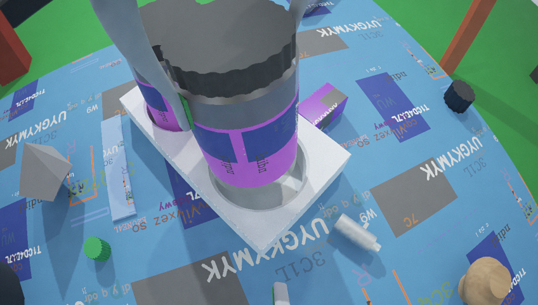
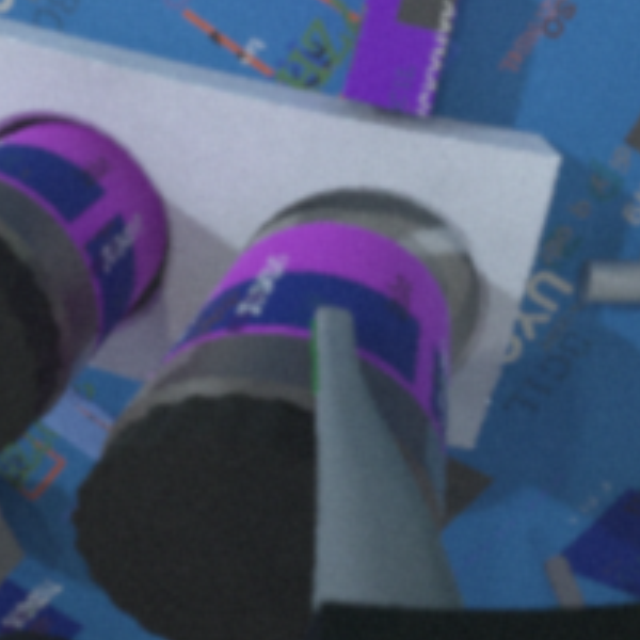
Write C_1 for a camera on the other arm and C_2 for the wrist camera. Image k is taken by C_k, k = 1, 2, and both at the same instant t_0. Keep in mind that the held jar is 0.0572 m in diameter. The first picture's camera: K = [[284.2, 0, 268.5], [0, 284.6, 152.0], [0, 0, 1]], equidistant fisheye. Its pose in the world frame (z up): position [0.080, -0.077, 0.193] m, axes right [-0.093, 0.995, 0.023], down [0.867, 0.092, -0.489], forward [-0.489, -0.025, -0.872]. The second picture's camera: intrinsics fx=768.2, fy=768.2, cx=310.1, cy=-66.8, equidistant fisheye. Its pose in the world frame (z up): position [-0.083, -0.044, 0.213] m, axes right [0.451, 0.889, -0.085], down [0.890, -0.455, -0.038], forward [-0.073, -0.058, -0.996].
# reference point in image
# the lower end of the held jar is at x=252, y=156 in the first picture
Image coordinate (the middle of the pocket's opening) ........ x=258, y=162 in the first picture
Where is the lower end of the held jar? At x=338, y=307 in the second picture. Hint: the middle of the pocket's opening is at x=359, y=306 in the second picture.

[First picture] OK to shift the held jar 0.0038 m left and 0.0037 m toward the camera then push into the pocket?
Not yet. That move goes the wrong way. Swing the held jar's back end 5° right and 3° toward the camera, pivoting on its leading end. Move the held jar 0.0038 m right and 0.0037 m toward the camera. Then guide it straight in.
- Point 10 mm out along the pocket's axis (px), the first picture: x=258, y=155
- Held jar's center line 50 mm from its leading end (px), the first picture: x=242, y=106
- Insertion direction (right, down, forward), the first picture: [-0.02, 0.49, 0.87]
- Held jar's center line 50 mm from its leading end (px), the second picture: x=302, y=411
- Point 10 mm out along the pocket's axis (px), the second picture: x=358, y=323
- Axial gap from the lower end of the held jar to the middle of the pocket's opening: 0.0026 m
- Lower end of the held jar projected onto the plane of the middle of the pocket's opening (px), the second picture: x=339, y=303
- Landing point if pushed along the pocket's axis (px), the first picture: x=252, y=158

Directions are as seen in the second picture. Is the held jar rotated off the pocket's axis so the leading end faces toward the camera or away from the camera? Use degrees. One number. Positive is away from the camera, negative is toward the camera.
-1
